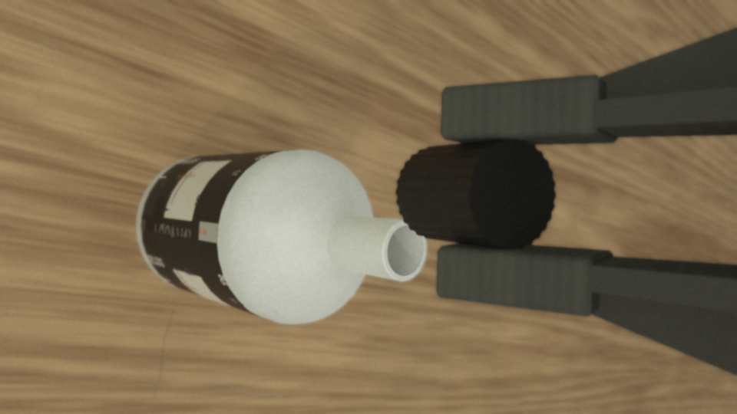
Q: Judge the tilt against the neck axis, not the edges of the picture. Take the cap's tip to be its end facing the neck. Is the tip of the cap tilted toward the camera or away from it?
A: away
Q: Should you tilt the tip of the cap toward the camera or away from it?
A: toward
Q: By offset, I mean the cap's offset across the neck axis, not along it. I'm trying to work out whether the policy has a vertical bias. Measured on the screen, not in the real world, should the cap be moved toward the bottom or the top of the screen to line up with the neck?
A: Bottom
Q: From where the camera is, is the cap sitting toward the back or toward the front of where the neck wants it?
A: front
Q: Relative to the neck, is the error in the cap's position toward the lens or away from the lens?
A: Toward the lens
